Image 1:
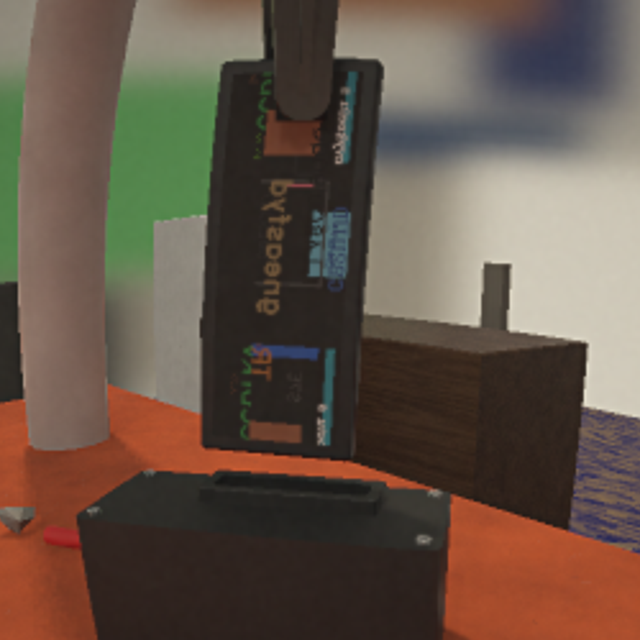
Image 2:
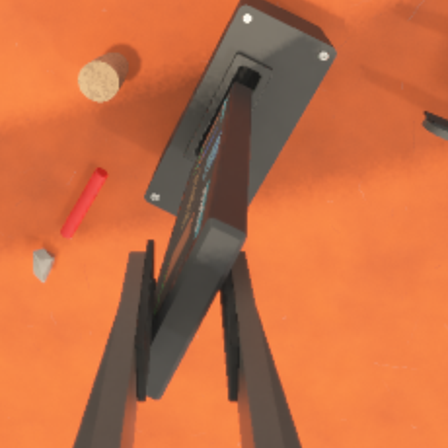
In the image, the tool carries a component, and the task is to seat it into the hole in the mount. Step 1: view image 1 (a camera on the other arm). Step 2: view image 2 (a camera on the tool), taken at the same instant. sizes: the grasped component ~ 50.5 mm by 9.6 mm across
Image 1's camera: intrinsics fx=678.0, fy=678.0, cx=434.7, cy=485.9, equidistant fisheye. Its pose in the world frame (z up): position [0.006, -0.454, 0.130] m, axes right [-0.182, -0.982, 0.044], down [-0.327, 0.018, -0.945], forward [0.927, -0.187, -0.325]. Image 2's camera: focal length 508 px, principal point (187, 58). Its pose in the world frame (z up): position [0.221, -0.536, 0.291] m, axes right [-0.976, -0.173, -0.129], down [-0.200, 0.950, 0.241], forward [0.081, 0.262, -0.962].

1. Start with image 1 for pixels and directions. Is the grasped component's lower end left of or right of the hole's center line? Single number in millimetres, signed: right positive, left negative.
-4

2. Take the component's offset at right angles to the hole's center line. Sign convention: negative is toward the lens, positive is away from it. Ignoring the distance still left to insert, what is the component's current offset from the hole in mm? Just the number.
2

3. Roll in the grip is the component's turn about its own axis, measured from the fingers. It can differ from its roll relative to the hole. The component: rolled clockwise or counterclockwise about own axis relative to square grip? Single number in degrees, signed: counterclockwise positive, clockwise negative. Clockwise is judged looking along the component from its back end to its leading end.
-24

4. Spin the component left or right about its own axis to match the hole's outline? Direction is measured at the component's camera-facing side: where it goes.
left

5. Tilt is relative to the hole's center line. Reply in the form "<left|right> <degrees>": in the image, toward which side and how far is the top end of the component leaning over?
right 2

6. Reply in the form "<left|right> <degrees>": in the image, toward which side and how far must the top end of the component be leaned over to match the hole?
left 2

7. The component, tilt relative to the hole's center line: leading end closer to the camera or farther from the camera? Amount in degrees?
closer, 1°
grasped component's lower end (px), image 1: (276, 452)
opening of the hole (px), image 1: (291, 483)
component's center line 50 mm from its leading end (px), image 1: (282, 296)
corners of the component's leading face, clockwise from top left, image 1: (205, 448), (212, 443), (350, 456), (346, 461)
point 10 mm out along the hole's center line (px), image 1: (290, 454)
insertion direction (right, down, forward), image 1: [-0.04, 0.94, 0.32]
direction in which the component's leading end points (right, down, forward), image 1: [-0.08, 0.95, 0.30]
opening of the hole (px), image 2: (226, 115)
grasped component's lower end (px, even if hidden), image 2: (220, 131)
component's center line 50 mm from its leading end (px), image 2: (211, 177)
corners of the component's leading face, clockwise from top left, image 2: (235, 84), (249, 90), (206, 177), (193, 171)
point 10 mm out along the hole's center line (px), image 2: (225, 123)
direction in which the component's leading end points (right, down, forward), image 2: [0.13, -0.20, 0.97]
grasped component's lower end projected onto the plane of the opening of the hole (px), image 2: (222, 123)
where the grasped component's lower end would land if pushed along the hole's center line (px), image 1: (277, 482)

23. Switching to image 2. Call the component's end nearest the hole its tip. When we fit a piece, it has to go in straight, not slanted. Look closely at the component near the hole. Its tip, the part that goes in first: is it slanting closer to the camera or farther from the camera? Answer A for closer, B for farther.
B

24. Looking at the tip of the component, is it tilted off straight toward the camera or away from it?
Away
